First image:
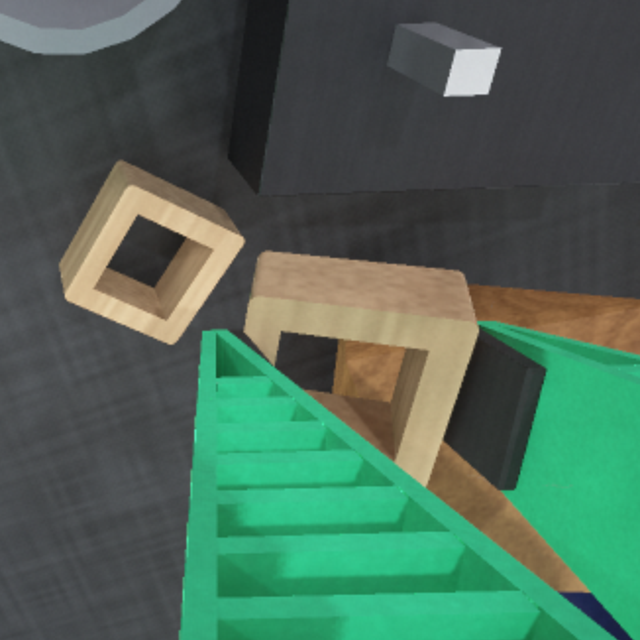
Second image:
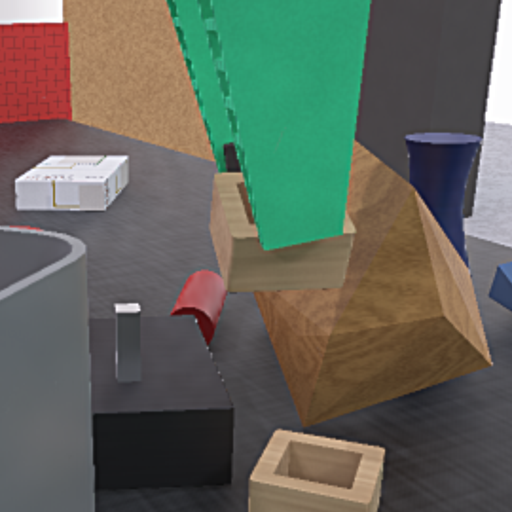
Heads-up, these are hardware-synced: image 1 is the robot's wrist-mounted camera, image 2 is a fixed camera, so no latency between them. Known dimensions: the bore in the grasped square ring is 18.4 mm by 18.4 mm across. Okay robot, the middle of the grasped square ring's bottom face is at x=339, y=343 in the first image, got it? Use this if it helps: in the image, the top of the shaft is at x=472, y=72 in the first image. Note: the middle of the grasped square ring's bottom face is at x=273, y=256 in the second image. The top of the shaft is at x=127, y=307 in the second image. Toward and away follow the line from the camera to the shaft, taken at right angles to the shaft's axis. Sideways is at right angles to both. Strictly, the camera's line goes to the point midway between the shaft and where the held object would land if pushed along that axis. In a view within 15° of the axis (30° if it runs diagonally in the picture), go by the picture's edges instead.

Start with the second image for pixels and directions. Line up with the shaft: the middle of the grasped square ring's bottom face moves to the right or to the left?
left

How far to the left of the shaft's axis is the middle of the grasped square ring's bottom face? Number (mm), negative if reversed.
-37.6

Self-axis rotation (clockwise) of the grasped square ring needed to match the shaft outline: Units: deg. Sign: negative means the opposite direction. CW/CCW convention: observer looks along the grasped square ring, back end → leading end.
0

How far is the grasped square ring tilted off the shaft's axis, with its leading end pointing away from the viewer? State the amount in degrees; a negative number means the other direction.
20

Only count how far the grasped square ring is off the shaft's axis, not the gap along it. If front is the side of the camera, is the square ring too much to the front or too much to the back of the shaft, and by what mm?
Too much to the front, 13.7 mm.

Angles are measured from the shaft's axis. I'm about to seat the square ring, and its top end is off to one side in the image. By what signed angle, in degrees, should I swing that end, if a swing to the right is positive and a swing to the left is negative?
-3°

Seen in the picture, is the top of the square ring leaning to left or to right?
right
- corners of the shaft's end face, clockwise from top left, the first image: x=456, y=49, x=501, y=48, x=487, y=94, x=443, y=96
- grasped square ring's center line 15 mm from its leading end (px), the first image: x=339, y=394
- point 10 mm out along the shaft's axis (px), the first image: x=507, y=88
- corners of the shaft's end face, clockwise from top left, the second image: x=114, y=304, x=138, y=303, x=140, y=311, x=116, y=312
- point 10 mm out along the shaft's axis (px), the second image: x=126, y=273
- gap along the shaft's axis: 18.9 mm
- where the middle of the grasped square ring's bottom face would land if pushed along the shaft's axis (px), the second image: x=269, y=327
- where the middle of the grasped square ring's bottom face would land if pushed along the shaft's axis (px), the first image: x=300, y=288

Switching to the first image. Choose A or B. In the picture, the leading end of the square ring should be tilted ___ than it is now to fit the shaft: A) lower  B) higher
A

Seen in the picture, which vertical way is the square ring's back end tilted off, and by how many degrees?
Down, 12°

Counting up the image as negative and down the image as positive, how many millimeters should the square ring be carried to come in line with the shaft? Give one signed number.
-39.6 mm

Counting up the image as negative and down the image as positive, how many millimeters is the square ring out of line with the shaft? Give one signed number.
+39.6 mm
